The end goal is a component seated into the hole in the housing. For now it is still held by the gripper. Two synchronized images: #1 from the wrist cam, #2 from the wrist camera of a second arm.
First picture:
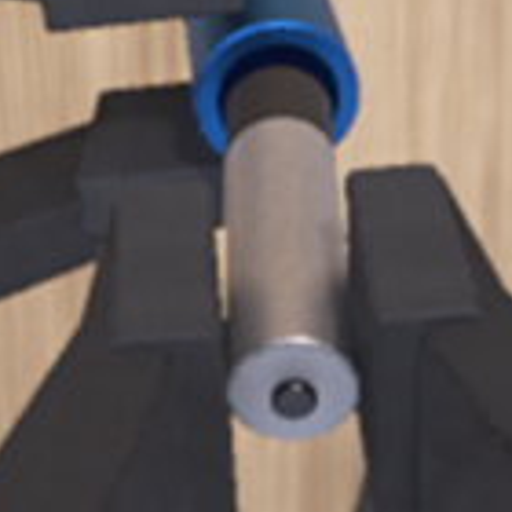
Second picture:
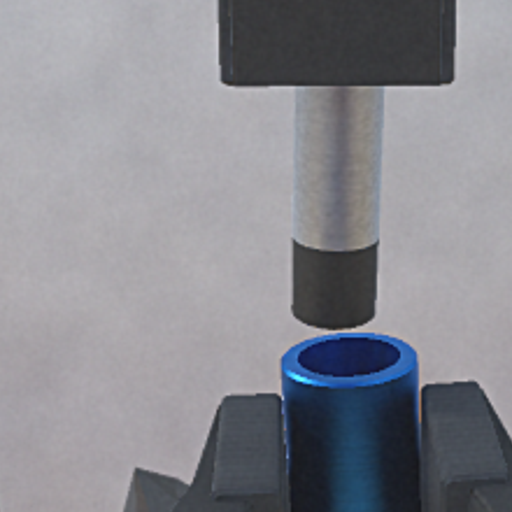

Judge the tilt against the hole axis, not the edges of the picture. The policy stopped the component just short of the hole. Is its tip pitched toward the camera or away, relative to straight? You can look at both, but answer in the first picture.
Its tip is pitched toward the camera.
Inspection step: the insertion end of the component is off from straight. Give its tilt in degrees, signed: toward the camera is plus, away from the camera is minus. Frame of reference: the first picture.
3.5°
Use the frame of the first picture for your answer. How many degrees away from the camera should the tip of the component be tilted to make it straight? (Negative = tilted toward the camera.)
3.5°
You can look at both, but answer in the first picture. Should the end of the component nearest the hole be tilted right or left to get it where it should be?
left
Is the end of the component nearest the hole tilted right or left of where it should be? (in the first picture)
right
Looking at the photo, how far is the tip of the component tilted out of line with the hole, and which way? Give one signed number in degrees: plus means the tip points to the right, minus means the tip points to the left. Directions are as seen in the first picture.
5.2°
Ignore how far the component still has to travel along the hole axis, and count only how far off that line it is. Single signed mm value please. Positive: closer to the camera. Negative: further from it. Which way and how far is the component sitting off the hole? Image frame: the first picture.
1.7
